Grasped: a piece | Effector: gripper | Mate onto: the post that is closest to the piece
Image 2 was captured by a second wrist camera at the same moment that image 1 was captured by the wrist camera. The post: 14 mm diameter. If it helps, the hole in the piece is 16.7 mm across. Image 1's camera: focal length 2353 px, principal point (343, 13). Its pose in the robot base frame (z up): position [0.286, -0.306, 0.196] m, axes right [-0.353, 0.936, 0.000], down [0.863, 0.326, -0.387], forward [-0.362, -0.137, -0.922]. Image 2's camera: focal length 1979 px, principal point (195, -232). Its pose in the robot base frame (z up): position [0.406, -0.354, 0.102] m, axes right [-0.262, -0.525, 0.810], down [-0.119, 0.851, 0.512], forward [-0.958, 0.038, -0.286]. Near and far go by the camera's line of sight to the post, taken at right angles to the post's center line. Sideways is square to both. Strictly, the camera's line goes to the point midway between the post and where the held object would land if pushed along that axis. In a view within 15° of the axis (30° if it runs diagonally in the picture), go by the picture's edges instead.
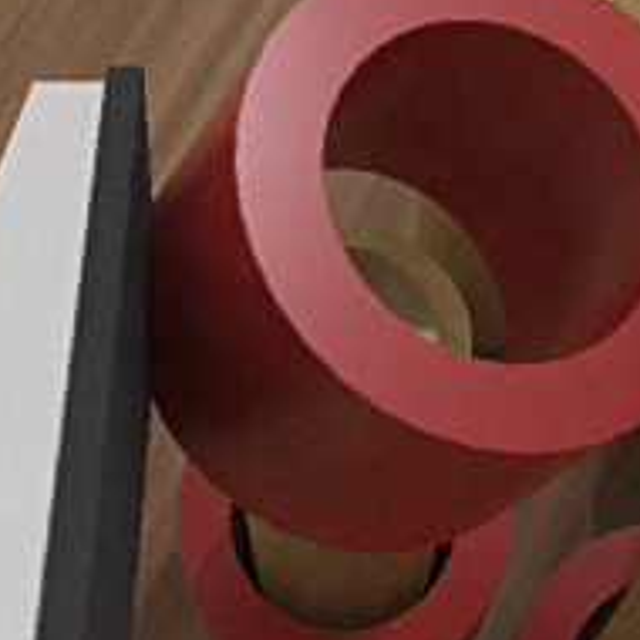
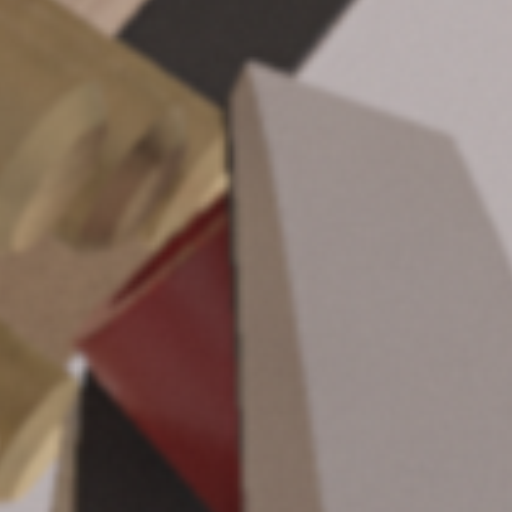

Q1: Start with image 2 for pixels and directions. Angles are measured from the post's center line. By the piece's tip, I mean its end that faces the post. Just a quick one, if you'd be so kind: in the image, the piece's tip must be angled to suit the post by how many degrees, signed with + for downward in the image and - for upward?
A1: +13°
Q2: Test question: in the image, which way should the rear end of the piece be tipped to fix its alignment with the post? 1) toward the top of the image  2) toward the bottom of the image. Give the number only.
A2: 1
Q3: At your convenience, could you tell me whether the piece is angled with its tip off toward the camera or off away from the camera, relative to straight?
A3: Toward
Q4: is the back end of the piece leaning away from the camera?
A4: yes
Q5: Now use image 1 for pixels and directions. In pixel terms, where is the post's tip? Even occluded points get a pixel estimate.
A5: (343, 335)
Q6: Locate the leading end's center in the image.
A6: (357, 318)
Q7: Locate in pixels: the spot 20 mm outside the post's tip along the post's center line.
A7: (343, 221)
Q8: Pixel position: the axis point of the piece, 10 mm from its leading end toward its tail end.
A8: (426, 252)
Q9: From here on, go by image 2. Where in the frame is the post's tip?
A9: (150, 195)
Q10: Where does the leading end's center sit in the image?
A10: (189, 234)
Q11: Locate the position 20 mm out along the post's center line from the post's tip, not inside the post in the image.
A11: (365, 347)
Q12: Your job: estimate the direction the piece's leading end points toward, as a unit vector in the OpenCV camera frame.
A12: [-0.66, -0.74, 0.09]
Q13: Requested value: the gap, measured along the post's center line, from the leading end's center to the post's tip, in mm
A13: 4
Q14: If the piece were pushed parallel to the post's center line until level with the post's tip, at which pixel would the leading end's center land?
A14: (145, 203)
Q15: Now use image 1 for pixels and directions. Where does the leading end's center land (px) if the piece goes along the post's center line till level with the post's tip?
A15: (357, 339)
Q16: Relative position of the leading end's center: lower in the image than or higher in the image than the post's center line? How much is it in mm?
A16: 0 mm
